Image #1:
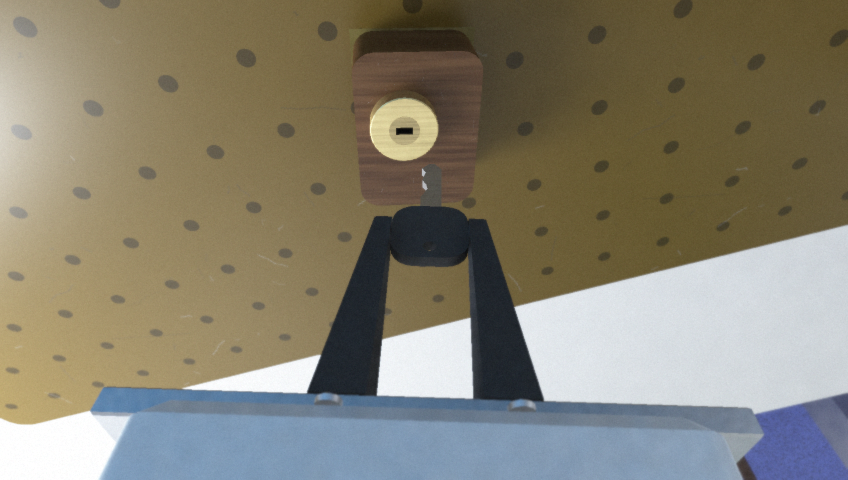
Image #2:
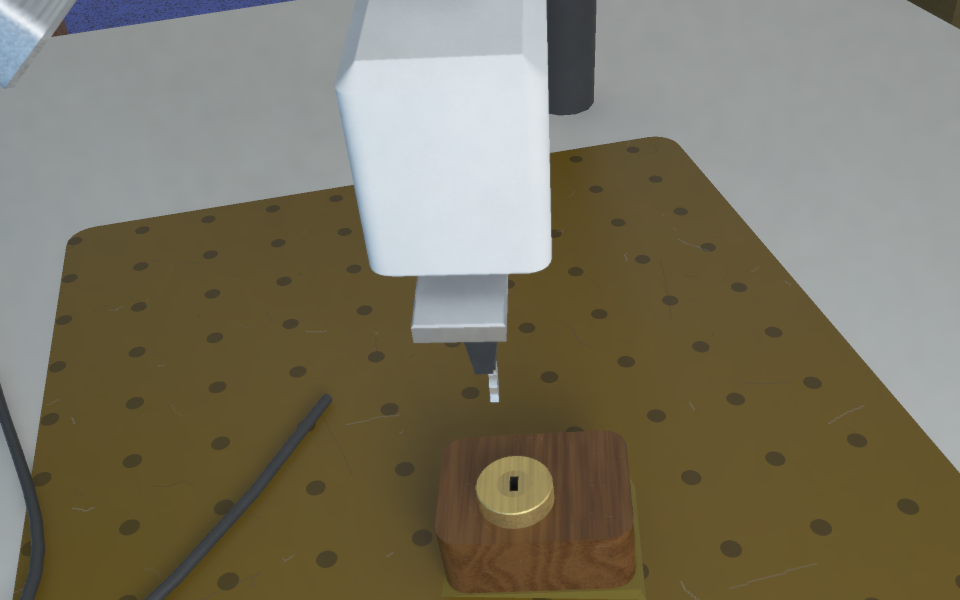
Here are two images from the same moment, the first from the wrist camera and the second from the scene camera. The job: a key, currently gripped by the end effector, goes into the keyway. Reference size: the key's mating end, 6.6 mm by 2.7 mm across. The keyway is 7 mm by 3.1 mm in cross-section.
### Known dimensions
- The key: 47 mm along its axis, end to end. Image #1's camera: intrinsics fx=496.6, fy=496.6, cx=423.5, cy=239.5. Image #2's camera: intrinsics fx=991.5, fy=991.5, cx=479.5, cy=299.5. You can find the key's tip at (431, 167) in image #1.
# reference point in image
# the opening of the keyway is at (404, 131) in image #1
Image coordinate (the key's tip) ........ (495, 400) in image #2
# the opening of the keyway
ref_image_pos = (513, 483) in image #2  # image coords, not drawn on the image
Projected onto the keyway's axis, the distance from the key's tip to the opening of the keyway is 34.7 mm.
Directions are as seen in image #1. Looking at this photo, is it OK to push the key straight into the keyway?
Not yet. Tilt the key's back end 7.5° right and 2.5° towards the camera, pivoting on its tip. Move the key 8 mm left and 2 mm away from the camera. Then push it straight in.
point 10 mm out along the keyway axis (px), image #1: (406, 142)
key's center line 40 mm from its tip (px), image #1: (429, 244)
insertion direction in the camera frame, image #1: [-0.09, -0.62, 0.78]
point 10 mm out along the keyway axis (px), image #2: (510, 464)
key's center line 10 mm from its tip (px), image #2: (493, 381)
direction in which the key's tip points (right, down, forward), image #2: [0.07, 0.71, 0.70]
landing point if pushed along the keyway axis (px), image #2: (506, 468)
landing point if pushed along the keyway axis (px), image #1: (422, 123)
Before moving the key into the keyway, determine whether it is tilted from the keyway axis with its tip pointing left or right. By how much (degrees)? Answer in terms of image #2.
left, 2.6°
